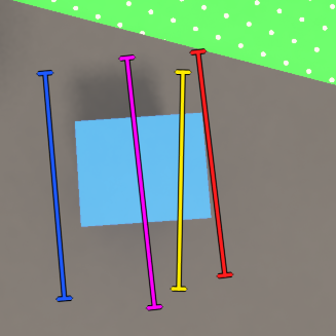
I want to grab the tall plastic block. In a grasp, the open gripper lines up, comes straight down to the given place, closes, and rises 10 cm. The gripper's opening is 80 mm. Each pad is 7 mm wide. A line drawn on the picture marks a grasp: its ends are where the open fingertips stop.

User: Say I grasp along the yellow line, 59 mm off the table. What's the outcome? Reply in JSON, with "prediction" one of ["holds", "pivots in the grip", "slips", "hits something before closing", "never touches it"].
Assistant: {"prediction": "holds"}
